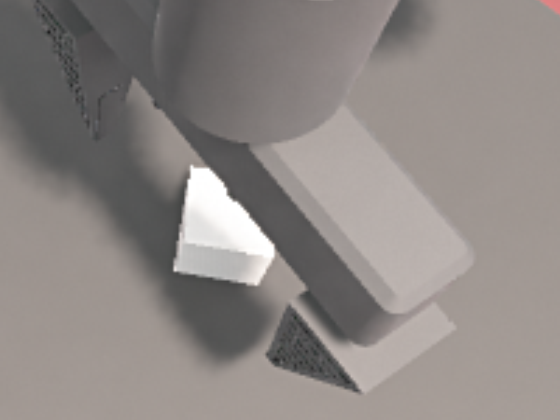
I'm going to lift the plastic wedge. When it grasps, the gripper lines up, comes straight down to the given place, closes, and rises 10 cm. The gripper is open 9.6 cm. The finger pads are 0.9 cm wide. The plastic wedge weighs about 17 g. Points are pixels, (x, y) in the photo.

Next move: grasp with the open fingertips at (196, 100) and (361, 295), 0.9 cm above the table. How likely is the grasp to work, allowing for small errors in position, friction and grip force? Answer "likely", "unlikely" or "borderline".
unlikely
